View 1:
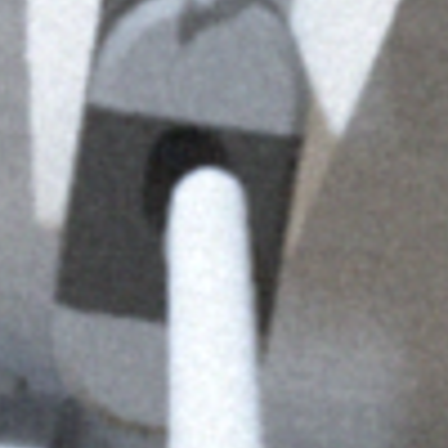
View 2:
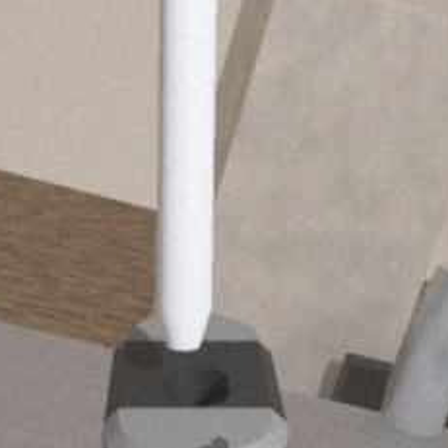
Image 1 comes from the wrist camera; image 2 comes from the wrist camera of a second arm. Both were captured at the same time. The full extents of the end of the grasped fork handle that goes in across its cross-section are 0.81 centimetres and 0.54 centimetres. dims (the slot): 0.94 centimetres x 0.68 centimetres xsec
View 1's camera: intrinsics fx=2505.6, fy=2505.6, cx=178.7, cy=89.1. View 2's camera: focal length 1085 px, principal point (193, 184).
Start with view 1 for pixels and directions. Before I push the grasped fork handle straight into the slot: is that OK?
Not yet. Swing the grasped fork handle's rear end 2 degrees right and 9 degrees up in the image, pivoting on its leading end. Shift the grasped fork handle 0.1 cm left. Then guide it straight in.
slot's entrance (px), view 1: (185, 182)
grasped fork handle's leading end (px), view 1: (205, 199)
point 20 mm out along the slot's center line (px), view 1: (198, 249)
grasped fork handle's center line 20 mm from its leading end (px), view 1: (211, 312)
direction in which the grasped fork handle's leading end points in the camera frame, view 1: [-0.01, -0.36, 0.93]
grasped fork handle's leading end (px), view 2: (182, 344)
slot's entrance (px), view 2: (196, 385)
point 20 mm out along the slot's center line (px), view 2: (198, 194)
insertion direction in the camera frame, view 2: [-0.01, 0.97, 0.25]
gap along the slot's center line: 0.5 cm
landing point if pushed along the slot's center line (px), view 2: (182, 385)
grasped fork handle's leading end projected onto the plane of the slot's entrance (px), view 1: (202, 185)
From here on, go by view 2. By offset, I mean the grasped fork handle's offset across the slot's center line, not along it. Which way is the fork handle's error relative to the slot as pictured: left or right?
Left
